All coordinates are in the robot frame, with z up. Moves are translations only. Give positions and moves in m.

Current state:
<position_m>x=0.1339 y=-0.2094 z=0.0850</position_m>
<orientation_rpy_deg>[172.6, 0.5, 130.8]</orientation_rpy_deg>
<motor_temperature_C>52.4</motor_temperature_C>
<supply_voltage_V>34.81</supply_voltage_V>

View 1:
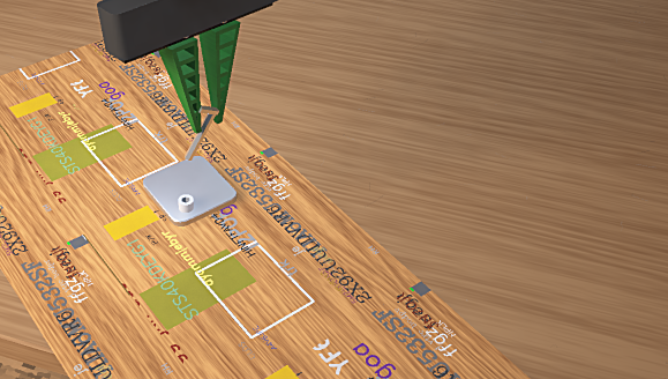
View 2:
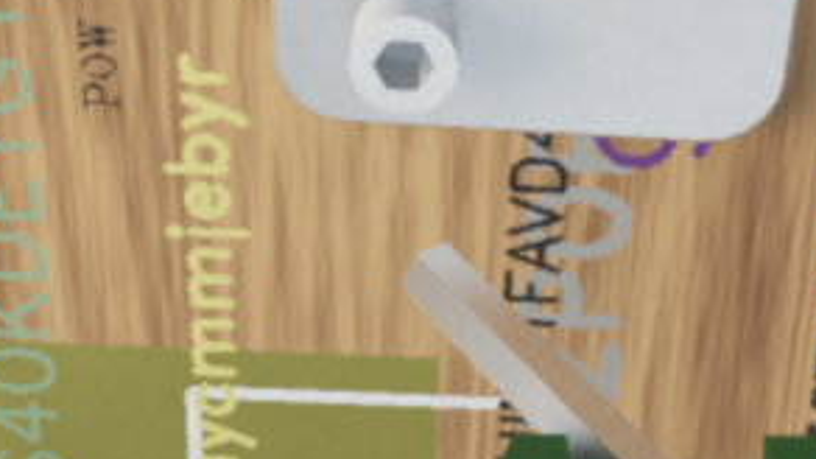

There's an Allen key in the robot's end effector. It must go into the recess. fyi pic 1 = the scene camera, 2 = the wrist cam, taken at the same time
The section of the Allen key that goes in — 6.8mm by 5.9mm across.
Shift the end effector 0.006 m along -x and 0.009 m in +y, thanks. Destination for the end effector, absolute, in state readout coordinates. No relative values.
x=0.1279 y=-0.2004 z=0.0850
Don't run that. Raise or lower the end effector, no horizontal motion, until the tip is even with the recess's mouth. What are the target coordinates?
x=0.1339 y=-0.2094 z=0.0413
